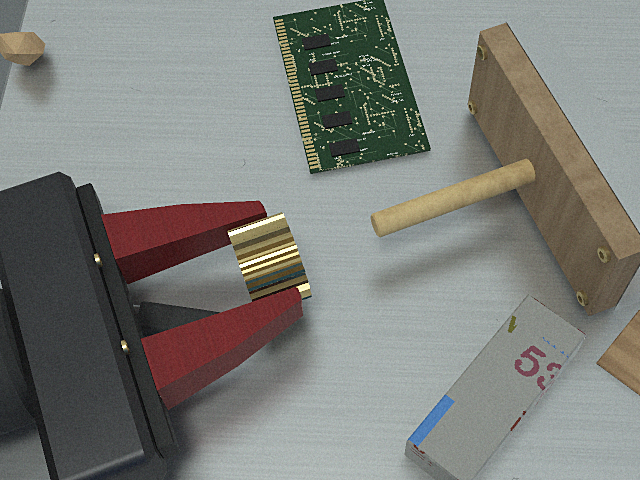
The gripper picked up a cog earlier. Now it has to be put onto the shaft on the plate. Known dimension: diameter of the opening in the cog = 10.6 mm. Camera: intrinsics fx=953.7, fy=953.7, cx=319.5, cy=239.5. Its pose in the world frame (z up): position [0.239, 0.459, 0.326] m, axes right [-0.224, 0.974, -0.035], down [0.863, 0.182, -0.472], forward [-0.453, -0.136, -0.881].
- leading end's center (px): (296, 254)
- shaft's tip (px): (374, 226)
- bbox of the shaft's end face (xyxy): [370, 215, 379, 236]
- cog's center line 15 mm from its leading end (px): (256, 268)
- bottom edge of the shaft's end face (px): (378, 236)
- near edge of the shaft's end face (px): (376, 225)
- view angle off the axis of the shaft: 78°
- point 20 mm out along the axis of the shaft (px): (322, 244)
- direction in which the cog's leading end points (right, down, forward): [0.94, -0.33, 0.09]
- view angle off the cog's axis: 86°
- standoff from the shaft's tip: 30.4 mm
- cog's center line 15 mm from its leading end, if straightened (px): (256, 269)
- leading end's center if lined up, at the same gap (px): (295, 254)
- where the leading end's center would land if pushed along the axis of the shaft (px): (376, 225)
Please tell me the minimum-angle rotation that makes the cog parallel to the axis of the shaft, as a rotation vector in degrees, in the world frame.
[-2, -1, 2]
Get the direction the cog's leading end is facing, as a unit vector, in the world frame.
[-0.54, 0.84, 0.04]
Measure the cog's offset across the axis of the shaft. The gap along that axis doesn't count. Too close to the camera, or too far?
Too close.
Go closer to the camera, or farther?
Farther.
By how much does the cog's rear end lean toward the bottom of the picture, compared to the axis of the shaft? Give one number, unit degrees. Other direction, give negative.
0
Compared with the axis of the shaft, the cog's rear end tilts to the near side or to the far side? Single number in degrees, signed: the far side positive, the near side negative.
3
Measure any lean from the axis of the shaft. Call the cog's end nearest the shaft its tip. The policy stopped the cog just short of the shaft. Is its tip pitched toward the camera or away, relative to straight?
Its tip is pitched toward the camera.
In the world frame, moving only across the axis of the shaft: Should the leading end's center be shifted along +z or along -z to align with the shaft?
-z
